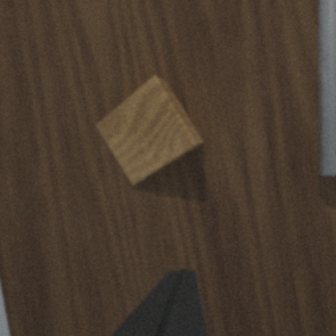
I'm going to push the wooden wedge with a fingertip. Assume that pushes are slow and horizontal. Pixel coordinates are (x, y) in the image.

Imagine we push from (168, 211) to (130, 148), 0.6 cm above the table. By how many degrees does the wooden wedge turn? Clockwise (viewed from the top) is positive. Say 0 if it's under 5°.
33
